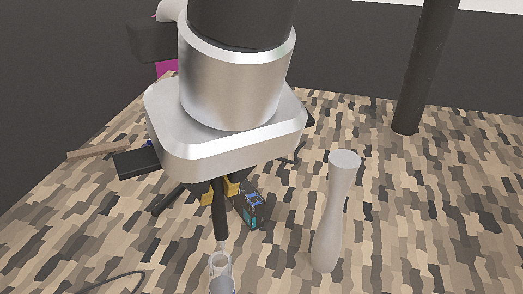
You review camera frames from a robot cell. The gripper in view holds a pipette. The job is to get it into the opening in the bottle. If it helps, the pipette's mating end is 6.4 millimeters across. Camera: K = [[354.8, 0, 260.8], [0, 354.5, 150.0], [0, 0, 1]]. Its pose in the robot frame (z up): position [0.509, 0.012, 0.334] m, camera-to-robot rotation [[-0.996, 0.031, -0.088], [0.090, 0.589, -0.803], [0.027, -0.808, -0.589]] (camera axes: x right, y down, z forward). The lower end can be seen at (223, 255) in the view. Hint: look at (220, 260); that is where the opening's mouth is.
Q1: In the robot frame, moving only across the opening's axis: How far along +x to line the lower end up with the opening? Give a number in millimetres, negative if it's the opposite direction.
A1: 3.7
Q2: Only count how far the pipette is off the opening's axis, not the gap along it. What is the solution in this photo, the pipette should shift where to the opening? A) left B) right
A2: A
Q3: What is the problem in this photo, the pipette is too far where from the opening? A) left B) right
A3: B
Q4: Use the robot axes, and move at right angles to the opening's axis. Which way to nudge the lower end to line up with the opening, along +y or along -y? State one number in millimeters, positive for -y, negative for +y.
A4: 8.6
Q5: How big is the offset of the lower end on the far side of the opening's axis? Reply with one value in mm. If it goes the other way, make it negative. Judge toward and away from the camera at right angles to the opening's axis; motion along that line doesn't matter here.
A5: -8.7
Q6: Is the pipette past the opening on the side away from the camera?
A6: No
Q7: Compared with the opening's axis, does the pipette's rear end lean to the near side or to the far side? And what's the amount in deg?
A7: 7.1° to the far side
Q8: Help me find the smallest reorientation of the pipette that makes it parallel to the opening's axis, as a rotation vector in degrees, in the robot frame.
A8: [-7, -3, 0]
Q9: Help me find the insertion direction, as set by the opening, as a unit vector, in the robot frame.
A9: [0.00, 0.00, -1.00]
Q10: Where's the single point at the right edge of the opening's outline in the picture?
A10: (228, 259)
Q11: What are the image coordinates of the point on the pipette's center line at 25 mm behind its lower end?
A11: (221, 231)
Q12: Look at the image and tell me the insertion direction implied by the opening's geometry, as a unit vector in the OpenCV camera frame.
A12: [-0.03, 0.81, 0.59]
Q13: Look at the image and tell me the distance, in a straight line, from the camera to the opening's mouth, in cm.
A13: 32.1 cm
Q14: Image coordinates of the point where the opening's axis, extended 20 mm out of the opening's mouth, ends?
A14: (219, 245)
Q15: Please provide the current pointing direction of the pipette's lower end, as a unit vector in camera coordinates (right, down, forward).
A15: [0.03, 0.87, 0.49]
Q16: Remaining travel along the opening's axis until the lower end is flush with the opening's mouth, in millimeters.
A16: 17.8 mm
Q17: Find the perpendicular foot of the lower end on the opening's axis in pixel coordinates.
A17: (219, 247)
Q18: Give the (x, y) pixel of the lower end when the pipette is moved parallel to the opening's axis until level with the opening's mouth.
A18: (224, 268)
